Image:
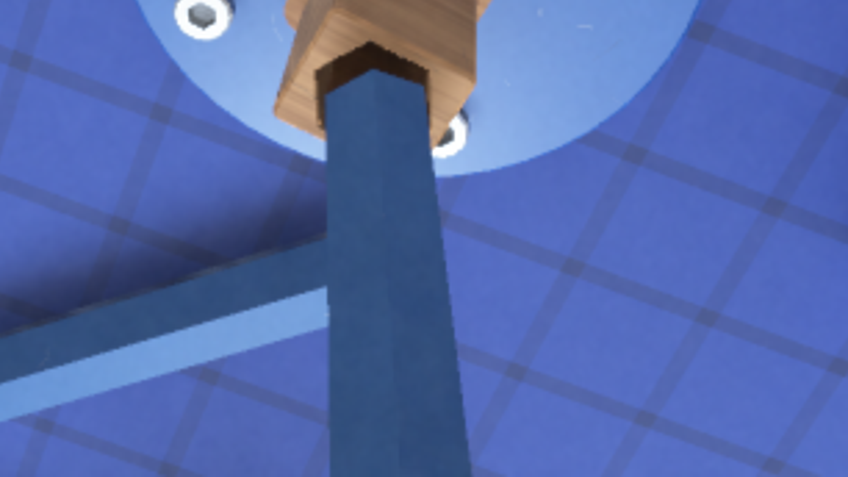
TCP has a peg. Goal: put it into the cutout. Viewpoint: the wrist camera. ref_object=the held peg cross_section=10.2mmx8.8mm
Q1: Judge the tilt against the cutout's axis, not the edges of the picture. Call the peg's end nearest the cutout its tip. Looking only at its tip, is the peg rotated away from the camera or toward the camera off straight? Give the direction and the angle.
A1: Toward the camera, 8°
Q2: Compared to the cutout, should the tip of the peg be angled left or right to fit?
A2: Right.
